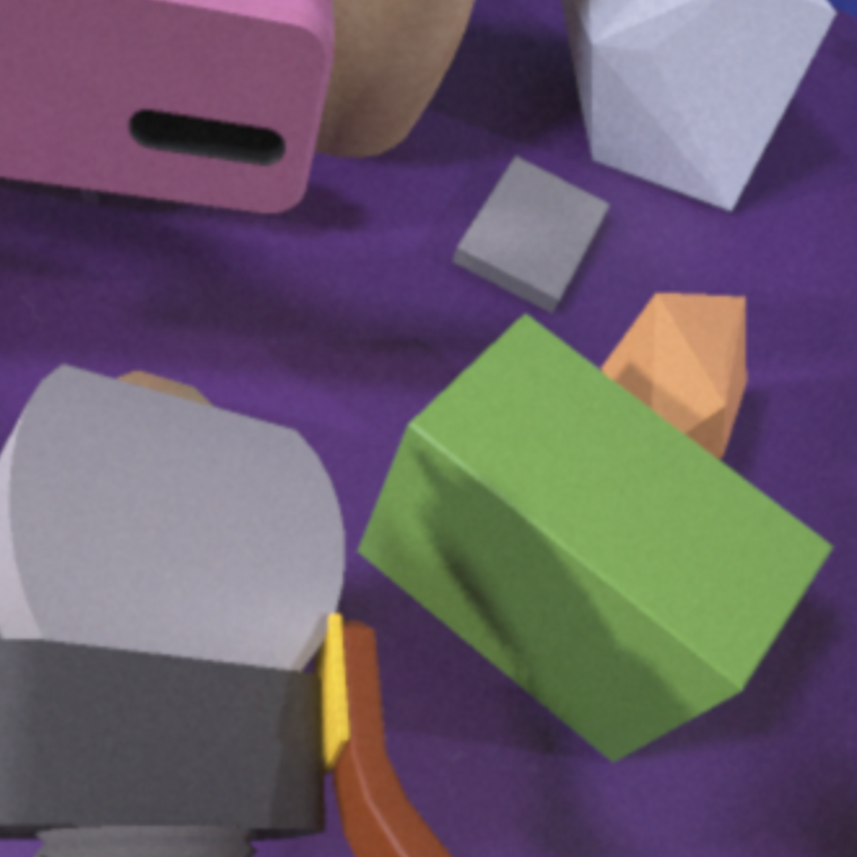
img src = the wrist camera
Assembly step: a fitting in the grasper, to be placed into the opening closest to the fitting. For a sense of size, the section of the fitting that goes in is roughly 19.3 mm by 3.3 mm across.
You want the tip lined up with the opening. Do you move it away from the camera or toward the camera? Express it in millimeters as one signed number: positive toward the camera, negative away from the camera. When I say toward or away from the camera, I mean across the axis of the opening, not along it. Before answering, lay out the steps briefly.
Tip at (164, 381), opening at (208, 138)
Gap along the axis ≈ 41.5 mm
Pushed straight in, it lands at (174, 141)
Its miss has a component of 8.1 px away from the camera
Scale that way ≈ 5.6 px/mm
Offset = 8.1 / 5.6 = 1.4 mm
Final answer: +1.4
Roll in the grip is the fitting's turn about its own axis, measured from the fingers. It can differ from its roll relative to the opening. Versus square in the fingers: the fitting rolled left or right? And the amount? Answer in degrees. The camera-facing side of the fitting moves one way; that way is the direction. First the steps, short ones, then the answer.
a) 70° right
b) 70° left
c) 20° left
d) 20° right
Across its tip, its midline runs from (132, 372) to (195, 390)
Square in the fingers, that would run from (130, 378) to (197, 384)
So it's rolled about 20° right
Final answer: d
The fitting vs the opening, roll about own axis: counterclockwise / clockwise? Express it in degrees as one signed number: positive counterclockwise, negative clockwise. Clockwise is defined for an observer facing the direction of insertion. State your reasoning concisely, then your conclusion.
Across its tip, its midline runs from (132, 372) to (195, 390)
Matched to the opening, that would run from (130, 378) to (197, 384)
So it's rolled about 20° clockwise
Final answer: -20
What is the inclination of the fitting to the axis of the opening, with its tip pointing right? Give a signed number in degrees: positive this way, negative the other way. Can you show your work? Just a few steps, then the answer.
Tip at (164, 381)
50 mm back along its center line: (153, 755)
If it were straight, that would be at (150, 754)
The difference has a component of 3.5 px right
At about 8.88 px/mm, that's 3.5 / 8.88 = 0.4 mm
Its back end leans asin(0.4 / 50) = 0° that way
Final answer: 0
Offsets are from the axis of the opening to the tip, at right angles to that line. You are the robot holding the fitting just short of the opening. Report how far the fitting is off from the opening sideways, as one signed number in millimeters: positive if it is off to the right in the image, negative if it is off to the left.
-5.0 mm
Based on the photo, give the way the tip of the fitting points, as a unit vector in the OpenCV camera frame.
[-0.04, -0.95, 0.31]
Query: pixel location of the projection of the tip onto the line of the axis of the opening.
(202, 378)
